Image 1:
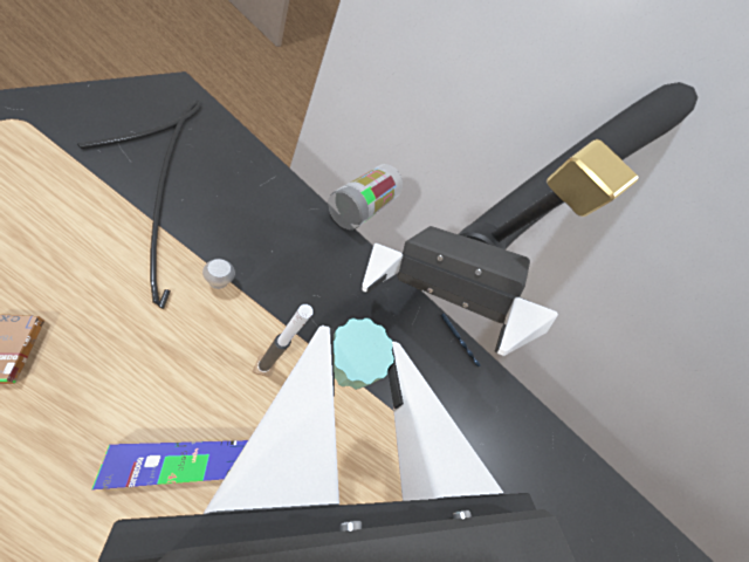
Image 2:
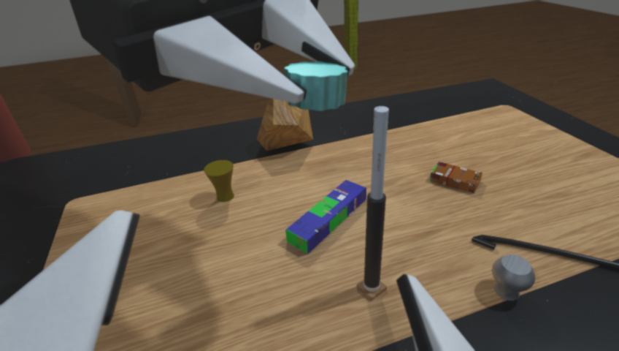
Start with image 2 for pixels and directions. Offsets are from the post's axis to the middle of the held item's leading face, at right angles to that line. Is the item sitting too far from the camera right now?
No
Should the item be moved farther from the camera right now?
Yes
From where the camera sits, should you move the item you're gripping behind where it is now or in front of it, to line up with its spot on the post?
Behind
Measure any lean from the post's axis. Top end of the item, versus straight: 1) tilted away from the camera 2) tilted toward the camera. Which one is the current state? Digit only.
1
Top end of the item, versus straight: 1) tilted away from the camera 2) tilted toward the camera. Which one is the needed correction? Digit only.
2
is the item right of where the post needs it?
no
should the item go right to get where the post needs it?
yes
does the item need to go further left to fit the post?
no
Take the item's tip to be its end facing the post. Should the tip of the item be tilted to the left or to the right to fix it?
The tip should be tilted to the right.
